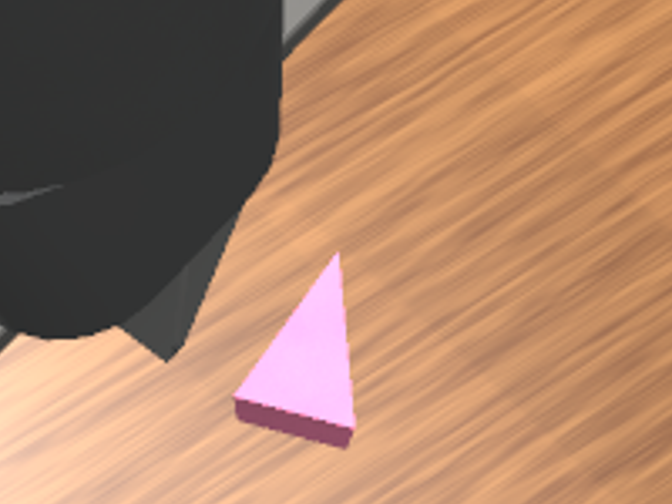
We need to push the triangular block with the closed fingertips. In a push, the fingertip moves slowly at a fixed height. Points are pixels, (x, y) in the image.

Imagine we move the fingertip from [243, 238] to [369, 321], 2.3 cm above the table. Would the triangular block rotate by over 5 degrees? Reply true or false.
true
